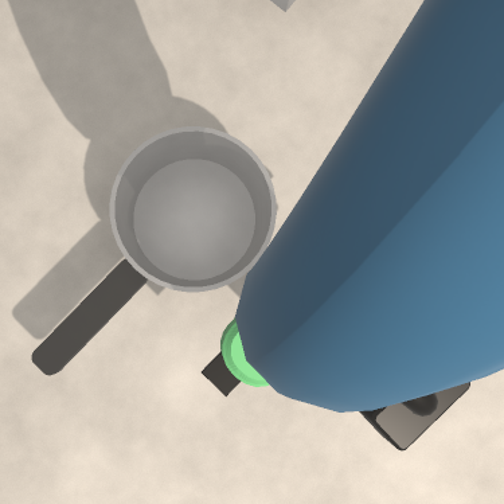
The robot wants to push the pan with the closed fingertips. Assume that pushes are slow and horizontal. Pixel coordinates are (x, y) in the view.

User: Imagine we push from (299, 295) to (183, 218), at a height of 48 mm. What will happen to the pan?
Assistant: It slides along with almost no turn.
